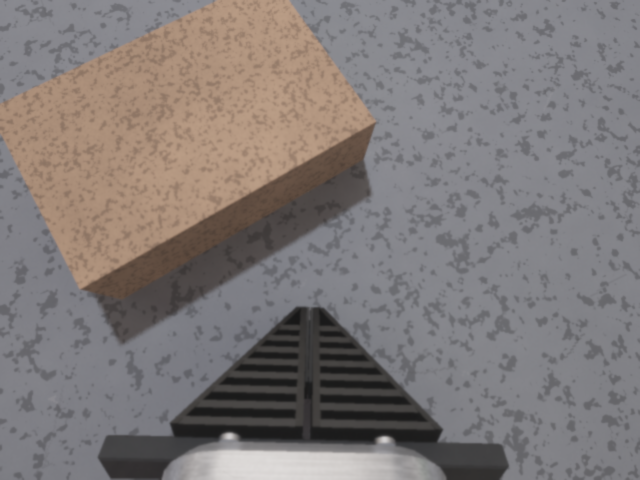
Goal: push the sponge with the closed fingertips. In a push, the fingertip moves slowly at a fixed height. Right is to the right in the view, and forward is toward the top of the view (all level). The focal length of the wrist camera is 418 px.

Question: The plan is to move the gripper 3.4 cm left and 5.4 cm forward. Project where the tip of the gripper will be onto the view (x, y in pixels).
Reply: (215, 162)

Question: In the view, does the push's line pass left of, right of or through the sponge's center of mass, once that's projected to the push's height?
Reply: Through it

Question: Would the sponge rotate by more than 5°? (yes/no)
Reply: no
